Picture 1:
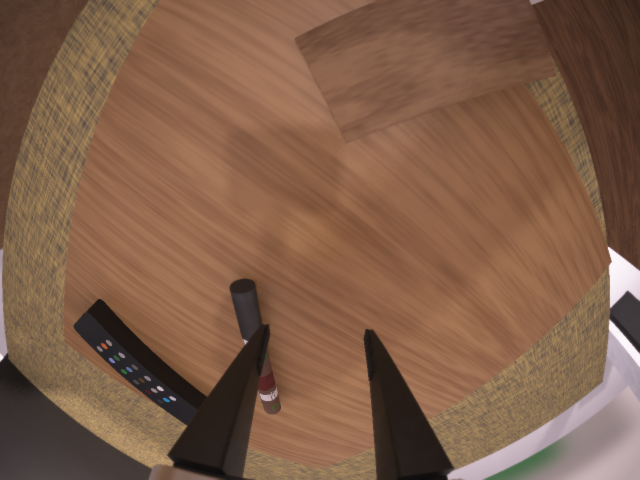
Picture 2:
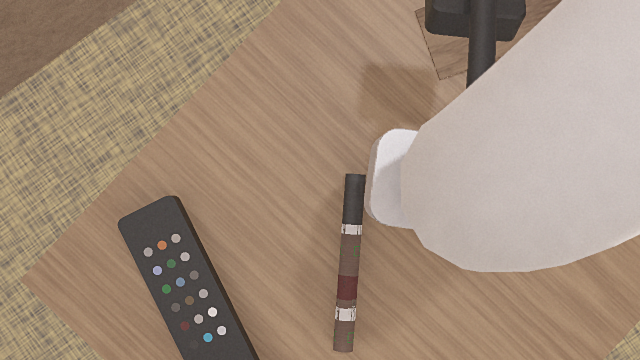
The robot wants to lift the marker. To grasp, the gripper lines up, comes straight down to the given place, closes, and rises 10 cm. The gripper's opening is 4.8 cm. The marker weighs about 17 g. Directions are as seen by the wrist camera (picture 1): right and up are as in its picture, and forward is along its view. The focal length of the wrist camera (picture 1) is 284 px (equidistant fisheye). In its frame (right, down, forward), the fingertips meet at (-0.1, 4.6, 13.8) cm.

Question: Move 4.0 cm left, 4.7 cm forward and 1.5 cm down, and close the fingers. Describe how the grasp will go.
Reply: It's held firmly, and lifts cleanly.
